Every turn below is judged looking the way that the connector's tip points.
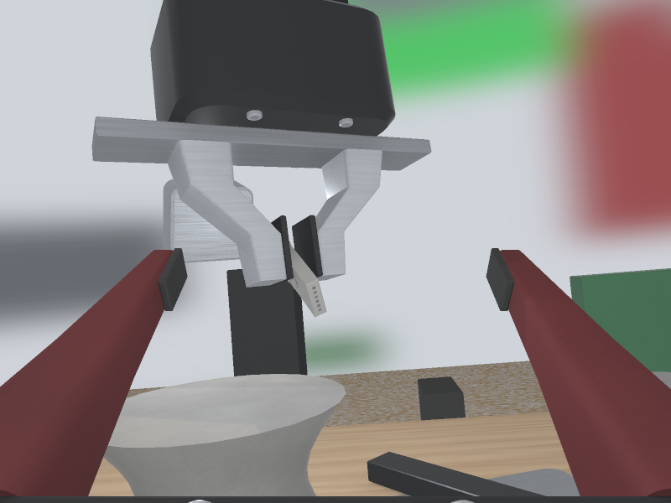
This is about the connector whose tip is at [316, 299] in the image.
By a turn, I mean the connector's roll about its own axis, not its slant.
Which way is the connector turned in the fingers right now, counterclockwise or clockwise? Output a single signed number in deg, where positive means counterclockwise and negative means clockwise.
-23

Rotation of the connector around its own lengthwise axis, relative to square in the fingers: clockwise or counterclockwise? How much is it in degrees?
clockwise, 23°

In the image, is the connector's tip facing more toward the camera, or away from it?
toward
